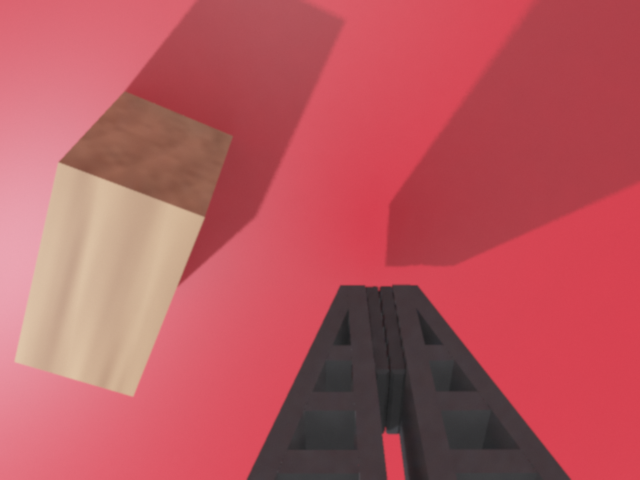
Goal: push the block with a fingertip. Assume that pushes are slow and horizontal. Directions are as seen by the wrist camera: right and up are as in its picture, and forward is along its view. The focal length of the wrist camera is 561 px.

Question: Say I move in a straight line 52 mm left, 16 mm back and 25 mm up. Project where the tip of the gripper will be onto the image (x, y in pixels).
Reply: (76, 179)

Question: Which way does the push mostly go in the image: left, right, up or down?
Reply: left

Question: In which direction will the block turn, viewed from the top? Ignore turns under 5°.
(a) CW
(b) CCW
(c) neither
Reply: b
